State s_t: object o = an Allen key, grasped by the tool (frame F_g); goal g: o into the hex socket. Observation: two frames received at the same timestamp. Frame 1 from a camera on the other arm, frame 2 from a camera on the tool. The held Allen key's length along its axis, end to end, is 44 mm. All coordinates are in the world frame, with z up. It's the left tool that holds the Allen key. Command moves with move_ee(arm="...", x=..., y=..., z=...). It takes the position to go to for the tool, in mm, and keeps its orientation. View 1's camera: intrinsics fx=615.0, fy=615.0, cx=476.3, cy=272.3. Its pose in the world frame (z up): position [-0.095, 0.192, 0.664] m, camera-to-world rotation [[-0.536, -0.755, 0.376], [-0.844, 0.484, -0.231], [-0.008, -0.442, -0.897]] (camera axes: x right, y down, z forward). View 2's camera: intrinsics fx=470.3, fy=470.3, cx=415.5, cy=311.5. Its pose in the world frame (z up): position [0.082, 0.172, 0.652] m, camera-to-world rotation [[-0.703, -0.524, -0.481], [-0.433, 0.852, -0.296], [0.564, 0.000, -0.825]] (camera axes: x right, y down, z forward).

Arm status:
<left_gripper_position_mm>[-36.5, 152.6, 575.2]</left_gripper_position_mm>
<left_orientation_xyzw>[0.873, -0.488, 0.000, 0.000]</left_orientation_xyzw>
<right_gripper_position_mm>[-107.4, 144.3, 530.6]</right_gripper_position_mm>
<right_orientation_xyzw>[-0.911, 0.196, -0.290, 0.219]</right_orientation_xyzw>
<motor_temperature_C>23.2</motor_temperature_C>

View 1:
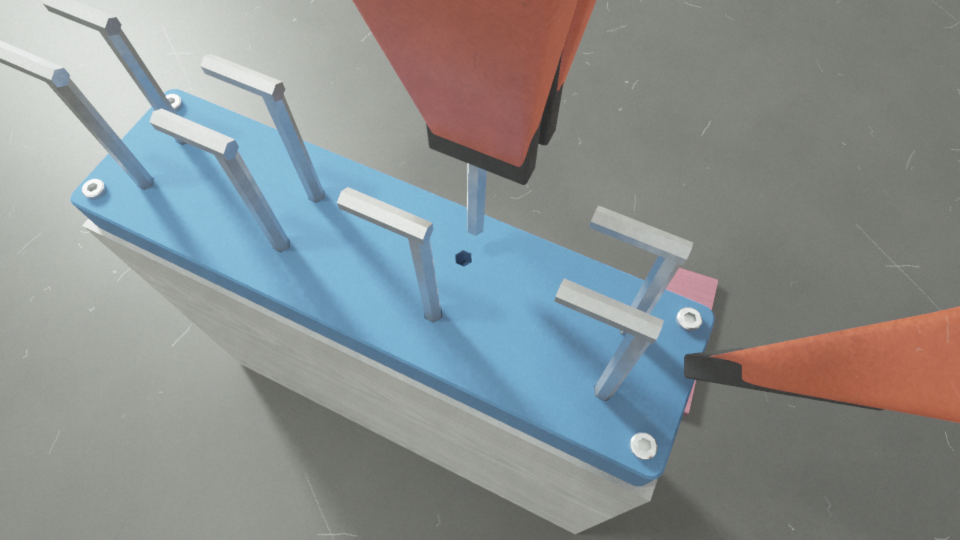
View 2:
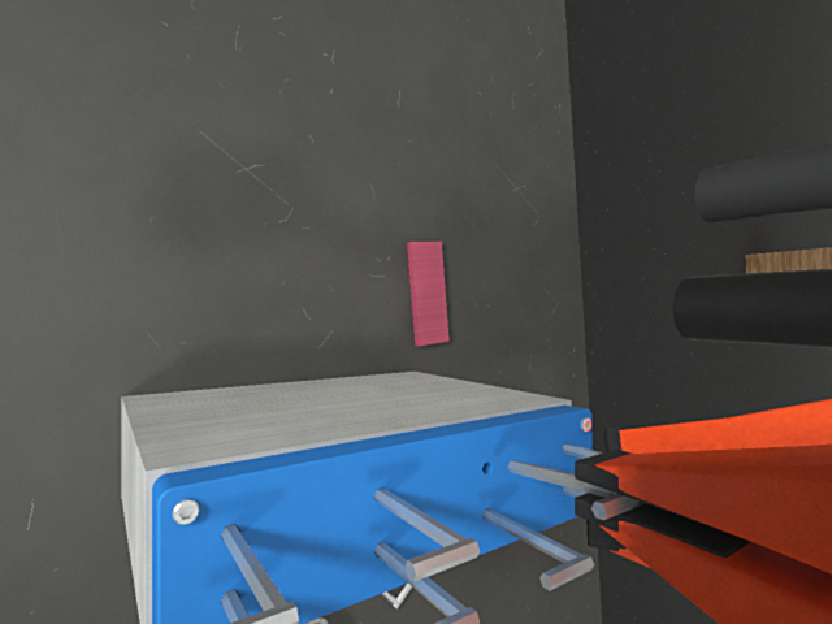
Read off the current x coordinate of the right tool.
-107.4
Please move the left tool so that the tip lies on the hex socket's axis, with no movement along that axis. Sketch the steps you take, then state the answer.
Now at [-36.5, 152.6, 575.2]
Move by [-0.4, 3.5, 0.0]
x: -36.5 - 0.4 = -36.9
y: 152.6 + 3.5 = 156.1
z: 575.2 + 0.0 = 575.2
=> move_ee(arm="left", x=-36.9, y=156.1, z=575.2)
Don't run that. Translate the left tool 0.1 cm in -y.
move_ee(arm="left", x=-36.5, y=151.6, z=575.2)
